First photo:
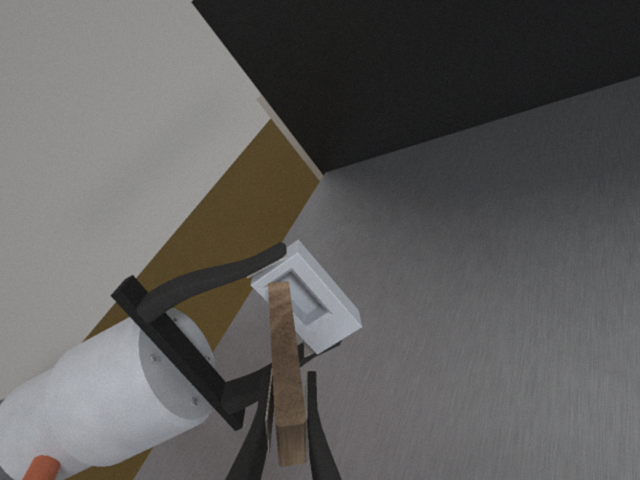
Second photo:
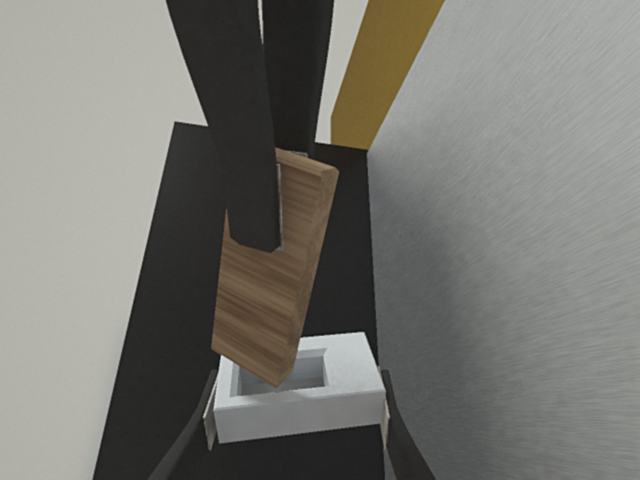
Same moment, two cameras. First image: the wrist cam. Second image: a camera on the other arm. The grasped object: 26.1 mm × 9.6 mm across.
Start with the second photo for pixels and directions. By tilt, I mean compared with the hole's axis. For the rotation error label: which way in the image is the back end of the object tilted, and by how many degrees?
Right, 12°
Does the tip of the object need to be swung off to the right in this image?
Yes.
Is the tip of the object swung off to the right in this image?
No.
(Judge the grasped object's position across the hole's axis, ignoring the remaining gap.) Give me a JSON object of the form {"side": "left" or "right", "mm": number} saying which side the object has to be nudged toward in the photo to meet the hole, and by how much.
{"side": "right", "mm": 10.1}
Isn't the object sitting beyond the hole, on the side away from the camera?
No
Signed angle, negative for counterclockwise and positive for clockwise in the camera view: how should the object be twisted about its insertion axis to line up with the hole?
-37°
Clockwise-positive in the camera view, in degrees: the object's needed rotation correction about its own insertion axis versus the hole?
-37°
